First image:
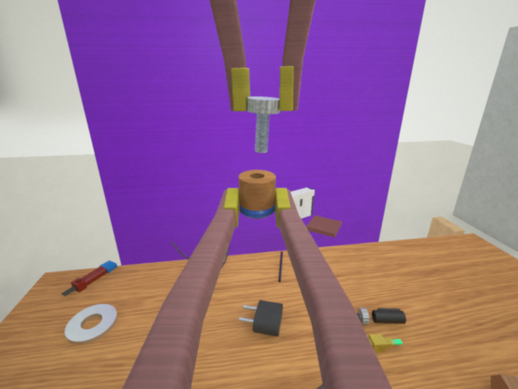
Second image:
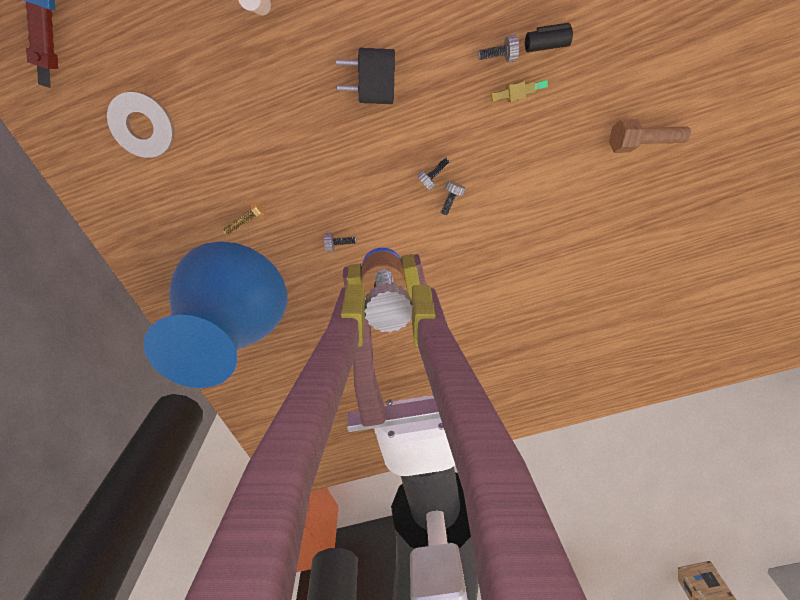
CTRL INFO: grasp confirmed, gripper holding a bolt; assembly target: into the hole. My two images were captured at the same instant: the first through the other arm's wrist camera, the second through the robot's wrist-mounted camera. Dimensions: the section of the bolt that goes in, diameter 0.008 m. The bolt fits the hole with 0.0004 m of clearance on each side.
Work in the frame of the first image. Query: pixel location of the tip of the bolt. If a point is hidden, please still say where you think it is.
[261, 151]
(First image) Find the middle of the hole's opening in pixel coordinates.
[257, 175]
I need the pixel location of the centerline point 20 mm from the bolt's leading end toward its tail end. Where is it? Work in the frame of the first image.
[263, 117]
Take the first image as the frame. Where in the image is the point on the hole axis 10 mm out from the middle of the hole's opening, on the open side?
[257, 159]
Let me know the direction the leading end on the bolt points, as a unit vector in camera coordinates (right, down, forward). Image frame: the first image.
[-0.05, 0.91, 0.41]
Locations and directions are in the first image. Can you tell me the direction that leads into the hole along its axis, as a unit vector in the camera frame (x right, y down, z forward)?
[0.00, 0.91, 0.41]
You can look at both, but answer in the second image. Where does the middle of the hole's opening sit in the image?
[382, 285]
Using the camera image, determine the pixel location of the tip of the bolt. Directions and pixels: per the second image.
[383, 276]
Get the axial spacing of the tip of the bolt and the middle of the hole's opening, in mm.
12
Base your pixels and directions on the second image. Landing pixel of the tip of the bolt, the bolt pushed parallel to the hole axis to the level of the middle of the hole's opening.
[383, 265]
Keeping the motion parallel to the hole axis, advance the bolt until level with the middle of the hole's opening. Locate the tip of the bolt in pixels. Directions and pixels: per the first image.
[260, 169]
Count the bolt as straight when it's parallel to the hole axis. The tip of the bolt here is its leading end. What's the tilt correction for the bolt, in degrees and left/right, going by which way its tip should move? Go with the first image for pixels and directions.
3° right
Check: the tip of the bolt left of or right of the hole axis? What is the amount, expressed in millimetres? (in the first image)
2 mm right
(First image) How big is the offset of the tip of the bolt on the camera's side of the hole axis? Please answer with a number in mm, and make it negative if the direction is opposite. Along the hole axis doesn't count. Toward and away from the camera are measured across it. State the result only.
-11
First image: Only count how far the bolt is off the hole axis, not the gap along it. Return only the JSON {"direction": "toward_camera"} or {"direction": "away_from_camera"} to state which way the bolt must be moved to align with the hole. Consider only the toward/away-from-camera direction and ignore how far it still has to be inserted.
{"direction": "toward_camera"}
